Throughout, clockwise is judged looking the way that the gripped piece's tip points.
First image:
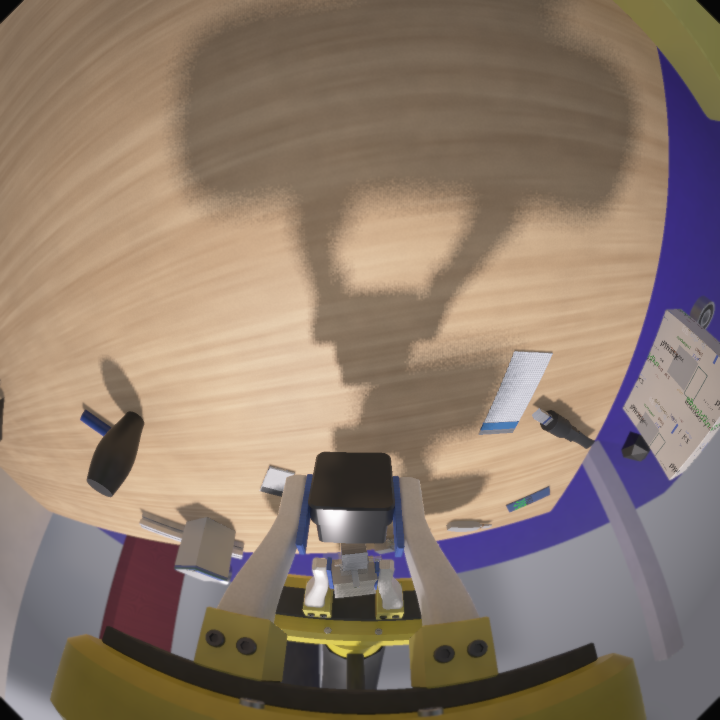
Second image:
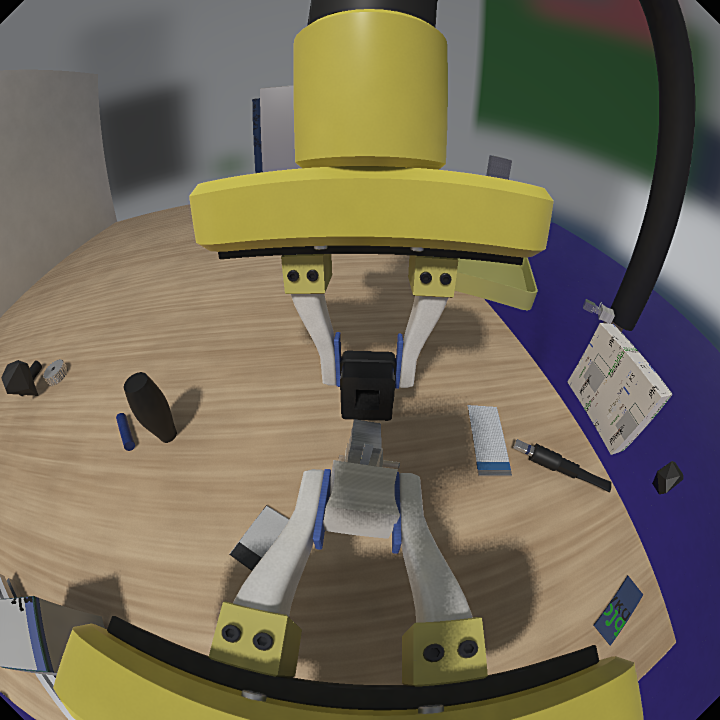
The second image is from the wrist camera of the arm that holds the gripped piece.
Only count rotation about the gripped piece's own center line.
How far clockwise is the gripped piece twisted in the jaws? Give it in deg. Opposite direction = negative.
9

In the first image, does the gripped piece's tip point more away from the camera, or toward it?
toward
